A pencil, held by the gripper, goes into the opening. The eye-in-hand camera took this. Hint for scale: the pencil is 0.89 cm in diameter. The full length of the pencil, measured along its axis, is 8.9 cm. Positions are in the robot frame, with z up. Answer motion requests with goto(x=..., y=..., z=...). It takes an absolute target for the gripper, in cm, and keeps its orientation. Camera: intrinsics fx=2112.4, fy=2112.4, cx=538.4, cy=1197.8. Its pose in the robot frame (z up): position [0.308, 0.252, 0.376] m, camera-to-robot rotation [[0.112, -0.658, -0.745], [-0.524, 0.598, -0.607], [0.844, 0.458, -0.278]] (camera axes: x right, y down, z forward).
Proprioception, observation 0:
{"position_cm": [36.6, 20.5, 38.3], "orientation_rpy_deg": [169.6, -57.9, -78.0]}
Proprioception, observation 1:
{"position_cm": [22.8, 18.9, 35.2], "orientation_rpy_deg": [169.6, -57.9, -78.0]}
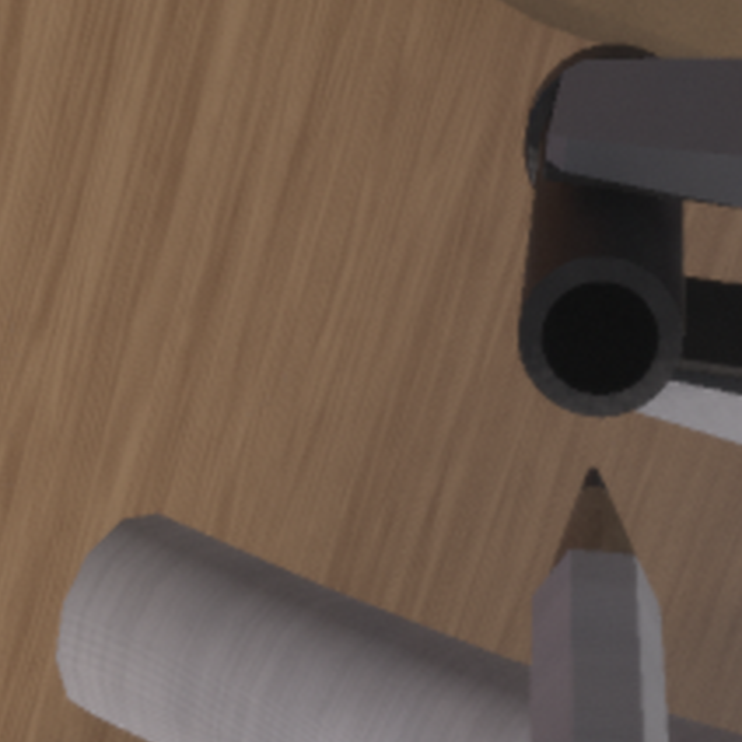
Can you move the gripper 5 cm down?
goto(x=22.8, y=18.9, z=30.2)
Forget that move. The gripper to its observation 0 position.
goto(x=36.6, y=20.5, z=38.3)
